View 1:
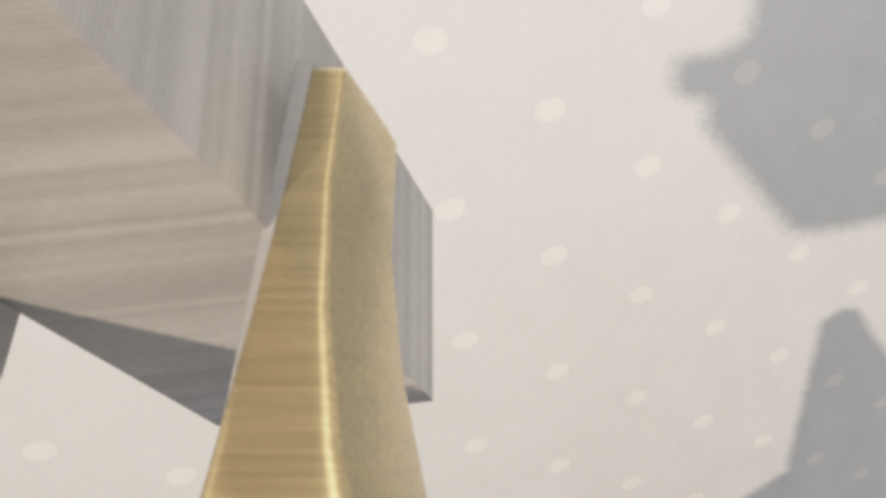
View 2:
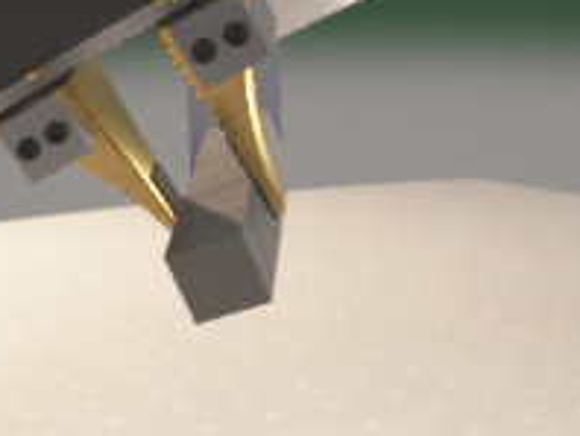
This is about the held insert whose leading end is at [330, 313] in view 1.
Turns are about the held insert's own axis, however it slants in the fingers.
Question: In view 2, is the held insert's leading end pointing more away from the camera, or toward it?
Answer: toward

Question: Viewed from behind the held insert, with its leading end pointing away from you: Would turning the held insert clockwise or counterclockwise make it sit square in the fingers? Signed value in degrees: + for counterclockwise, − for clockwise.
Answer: -8

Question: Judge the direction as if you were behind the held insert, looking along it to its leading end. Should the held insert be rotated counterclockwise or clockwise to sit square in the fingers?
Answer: clockwise

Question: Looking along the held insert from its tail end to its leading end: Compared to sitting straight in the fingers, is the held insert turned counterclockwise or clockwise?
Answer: counterclockwise
